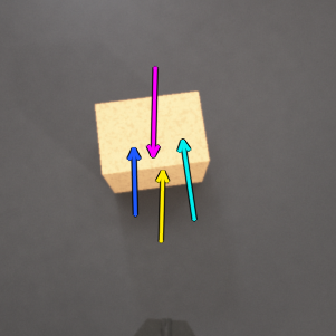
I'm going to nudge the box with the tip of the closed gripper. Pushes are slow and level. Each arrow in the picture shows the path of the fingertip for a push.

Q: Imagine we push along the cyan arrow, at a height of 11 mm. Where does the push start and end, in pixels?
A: From (194, 219) to (182, 141)

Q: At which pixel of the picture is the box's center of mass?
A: (153, 146)

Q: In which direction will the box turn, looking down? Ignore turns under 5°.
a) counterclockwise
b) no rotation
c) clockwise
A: a
